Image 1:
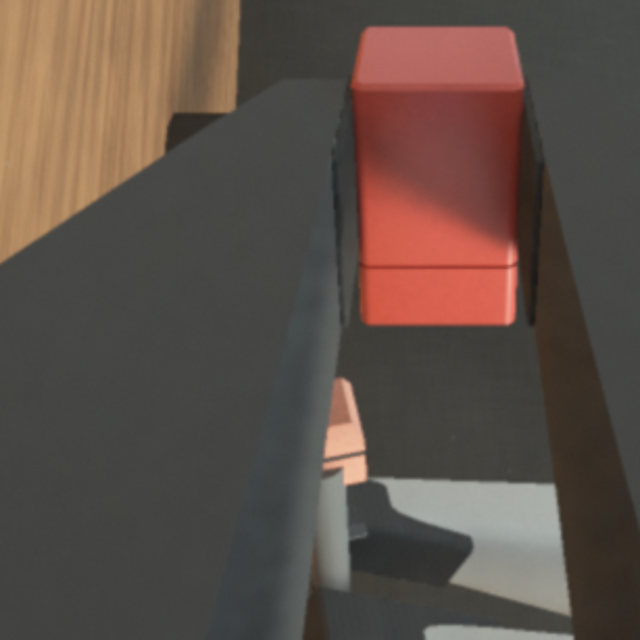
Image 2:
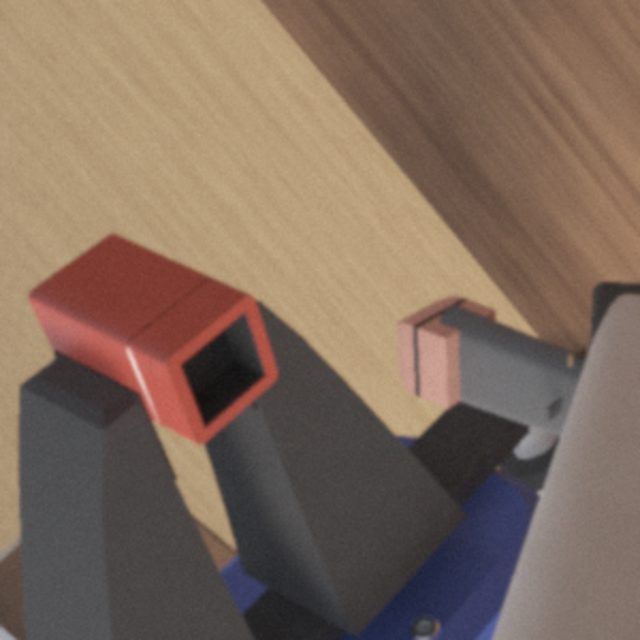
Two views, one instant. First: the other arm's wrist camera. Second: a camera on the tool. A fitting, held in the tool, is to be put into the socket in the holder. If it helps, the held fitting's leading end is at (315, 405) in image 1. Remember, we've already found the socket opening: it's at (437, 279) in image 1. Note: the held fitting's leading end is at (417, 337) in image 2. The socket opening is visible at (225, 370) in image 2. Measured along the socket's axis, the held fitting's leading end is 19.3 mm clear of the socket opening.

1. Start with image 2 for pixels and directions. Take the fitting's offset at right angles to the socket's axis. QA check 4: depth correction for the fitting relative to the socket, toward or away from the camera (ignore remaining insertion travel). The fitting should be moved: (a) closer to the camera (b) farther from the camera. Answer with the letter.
a

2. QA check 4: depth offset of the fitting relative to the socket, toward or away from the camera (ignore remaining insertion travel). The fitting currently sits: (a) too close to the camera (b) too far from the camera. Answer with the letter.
b

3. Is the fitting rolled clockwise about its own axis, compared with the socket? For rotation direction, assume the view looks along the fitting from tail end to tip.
yes

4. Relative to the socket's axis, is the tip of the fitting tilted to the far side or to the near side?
far side
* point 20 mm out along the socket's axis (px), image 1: (437, 434)
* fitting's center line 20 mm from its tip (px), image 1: (326, 526)
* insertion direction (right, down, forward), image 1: [0.00, -0.90, -0.43]
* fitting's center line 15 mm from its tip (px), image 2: (520, 377)
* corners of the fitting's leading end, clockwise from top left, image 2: (396, 322), (435, 301), (437, 352), (399, 375)
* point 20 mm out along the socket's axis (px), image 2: (352, 432)
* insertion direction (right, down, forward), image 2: [-0.84, -0.37, 0.39]
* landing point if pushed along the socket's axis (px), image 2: (295, 284)
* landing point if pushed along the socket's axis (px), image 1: (305, 259)

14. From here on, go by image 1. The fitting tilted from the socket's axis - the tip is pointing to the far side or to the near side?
near side

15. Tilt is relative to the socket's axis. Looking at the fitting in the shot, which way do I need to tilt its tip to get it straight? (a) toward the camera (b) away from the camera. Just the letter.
b
